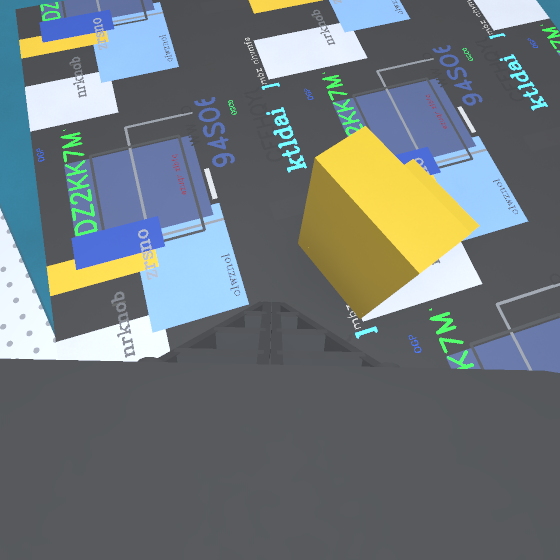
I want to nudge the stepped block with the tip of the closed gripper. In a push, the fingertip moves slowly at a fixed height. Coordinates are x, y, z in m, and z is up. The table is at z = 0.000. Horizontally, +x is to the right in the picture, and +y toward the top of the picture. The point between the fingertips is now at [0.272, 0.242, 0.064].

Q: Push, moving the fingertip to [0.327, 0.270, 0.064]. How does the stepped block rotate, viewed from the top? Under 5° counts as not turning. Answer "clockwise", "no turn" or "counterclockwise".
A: counterclockwise
